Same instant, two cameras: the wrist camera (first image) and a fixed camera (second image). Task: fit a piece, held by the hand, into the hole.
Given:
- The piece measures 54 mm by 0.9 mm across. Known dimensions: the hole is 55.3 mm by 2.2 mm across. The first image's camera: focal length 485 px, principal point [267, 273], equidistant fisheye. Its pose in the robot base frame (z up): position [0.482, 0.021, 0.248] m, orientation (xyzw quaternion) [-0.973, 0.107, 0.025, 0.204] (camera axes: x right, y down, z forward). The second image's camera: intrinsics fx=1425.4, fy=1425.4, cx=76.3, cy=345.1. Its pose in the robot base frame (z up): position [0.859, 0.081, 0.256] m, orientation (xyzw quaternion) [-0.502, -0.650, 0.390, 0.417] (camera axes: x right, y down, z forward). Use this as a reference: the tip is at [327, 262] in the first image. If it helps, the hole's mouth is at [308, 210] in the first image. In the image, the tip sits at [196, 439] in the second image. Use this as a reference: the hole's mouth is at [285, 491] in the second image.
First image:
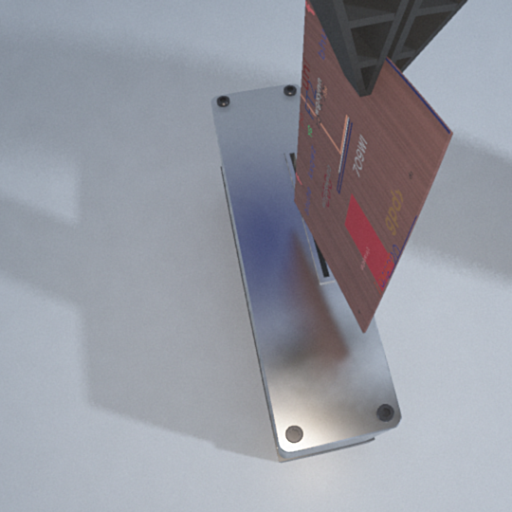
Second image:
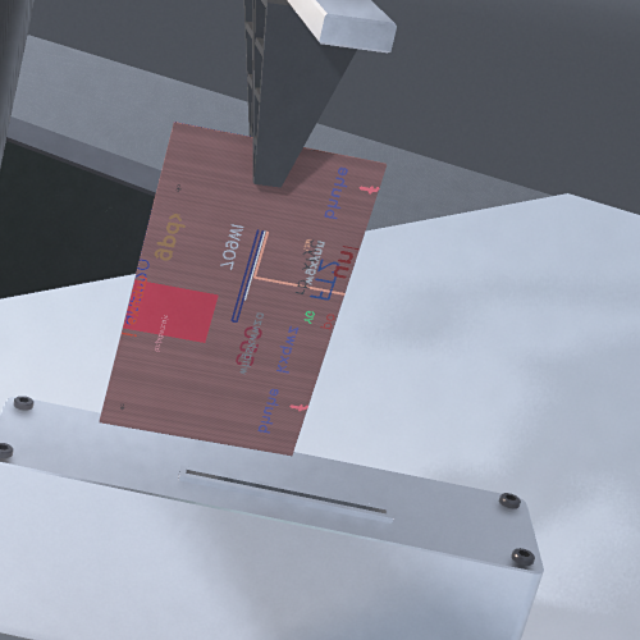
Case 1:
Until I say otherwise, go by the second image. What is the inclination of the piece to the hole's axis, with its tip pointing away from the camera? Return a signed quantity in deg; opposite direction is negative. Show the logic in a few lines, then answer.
Tip at [196, 439]
50 mm back along its center line: [243, 274]
If it were straight, that would be at [230, 269]
The difference has a component of 1.8 px towards the camera
At about 1.37 px/mm, that's 1.8 / 1.37 = 1.3 mm
Its tail end leans asin(1.3 / 50) = 1° that way, so its tip points away from the camera
=> 1

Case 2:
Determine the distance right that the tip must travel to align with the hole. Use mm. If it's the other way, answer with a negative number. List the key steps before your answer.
Tip at [196, 439], hole at [285, 491]
Gap along the axis ≈ 10.1 mm
Pushed straight in, it lands at [189, 471]
Its miss has a component of 98.3 px left
Scale that way ≈ 3.69 px/mm
Offset = 98.3 / 3.69 = 26.6 mm
=> 26.6

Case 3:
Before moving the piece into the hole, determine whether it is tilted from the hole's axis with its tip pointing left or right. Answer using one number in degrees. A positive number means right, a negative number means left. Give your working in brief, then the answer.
Tip at [196, 439]
50 mm back along its center line: [243, 274]
If it were straight, that would be at [230, 269]
The difference has a component of 14.3 px right
At about 3.92 px/mm, that's 14.3 / 3.92 = 3.6 mm
Its tail end leans asin(3.6 / 50) = 4° that way, so its tip points left
=> -4

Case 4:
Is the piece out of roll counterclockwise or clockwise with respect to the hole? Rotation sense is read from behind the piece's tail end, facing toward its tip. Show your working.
Across its tip, its midline runs from [104, 423] to [287, 454]
Matched to the hole, that would run from [105, 414] to [288, 463]
So it's rolled about 10° counterclockwise
=> counterclockwise
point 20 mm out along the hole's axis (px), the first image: [311, 179]
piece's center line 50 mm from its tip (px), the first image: [347, 161]
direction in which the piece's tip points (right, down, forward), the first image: [0.01, 0.47, 0.88]
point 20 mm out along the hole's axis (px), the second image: [301, 427]
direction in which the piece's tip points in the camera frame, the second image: [-0.20, 0.87, 0.45]
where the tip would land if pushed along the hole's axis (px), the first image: [325, 274]
